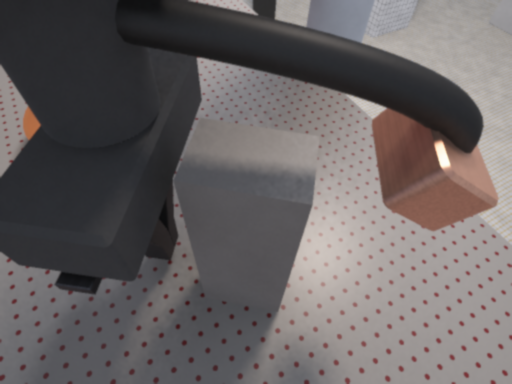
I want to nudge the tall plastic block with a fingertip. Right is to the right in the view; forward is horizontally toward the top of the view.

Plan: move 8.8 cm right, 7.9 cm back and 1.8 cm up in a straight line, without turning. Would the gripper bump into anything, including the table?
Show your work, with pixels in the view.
Path of the gripper's tip: [162, 245] to [310, 379]
Height above the table: 1.0 cm to 2.8 cm
After 1.5 cm, the body of the gripper hits the tall plastic block at [179, 198].
Answer: Yes
